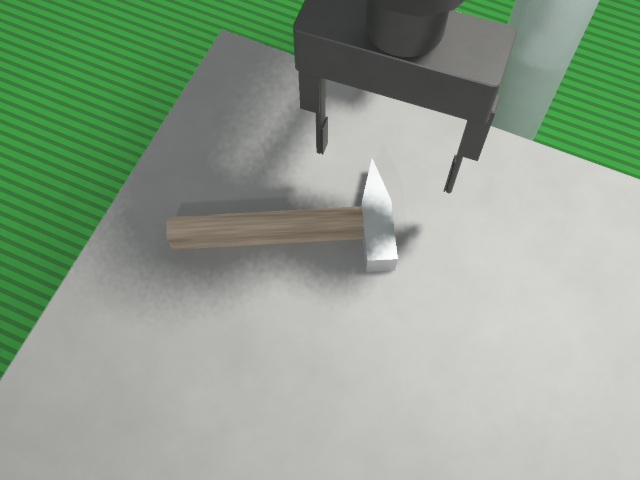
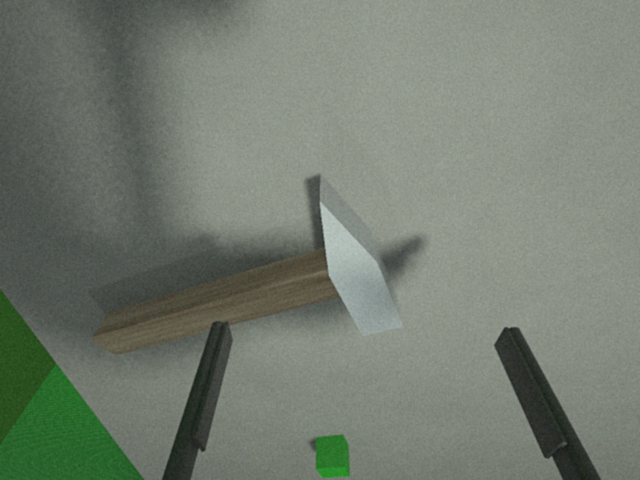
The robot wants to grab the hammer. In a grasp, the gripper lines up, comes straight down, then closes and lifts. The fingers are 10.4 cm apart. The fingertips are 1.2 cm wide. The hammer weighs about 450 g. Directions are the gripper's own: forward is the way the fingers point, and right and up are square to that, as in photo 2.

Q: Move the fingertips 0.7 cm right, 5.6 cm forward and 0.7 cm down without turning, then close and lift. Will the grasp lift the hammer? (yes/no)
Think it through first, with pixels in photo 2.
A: Open fingertips: [269, 250] and [464, 254]
Their height above the table: 1.4 cm
Way in: clear.
The fingers overlap it by 1.1 cm from their tips.
Width at the pads: 2.6 cm
Once gripped, the pads press on it about 10° from head-on.
Weight: about 450 g
Center of mass: [343, 276], 2.0 cm horizontally from the middle of where it's gripped
The pads can hold that.
Answer: yes

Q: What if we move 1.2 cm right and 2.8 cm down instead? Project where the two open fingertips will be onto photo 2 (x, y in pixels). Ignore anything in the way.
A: [268, 369] and [504, 373]

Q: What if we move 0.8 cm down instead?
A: [233, 342] and [491, 347]

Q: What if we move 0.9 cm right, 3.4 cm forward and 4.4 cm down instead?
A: [273, 327] and [462, 331]

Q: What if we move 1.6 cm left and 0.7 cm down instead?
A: [193, 340] and [452, 345]
